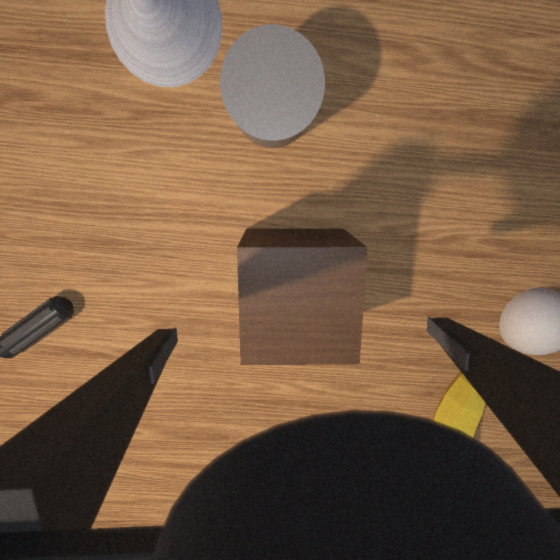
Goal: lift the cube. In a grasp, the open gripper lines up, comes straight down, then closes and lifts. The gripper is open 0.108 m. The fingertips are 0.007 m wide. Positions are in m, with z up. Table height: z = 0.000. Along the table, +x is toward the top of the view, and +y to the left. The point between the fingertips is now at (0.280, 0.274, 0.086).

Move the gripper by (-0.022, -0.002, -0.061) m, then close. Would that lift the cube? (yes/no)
yes
